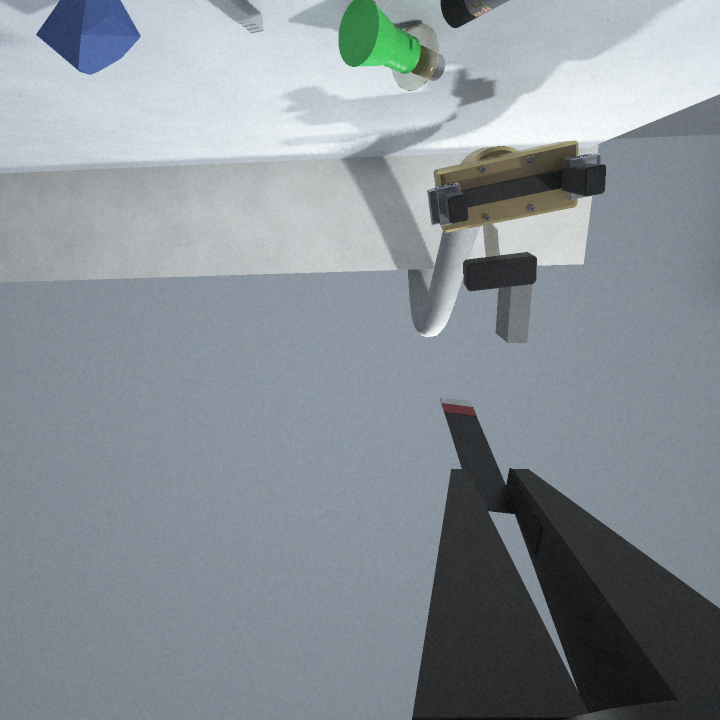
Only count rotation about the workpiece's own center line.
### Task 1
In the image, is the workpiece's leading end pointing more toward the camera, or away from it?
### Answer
away
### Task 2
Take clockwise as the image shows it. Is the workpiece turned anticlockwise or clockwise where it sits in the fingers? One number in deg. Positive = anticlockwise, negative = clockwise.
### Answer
-9
